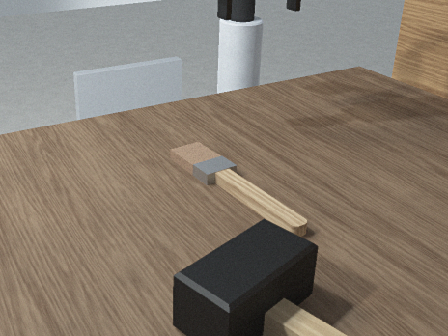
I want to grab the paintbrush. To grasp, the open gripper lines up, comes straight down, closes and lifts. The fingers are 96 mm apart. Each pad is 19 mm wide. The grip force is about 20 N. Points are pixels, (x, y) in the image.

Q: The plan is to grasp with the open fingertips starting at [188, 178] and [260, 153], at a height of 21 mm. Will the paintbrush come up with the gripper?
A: No
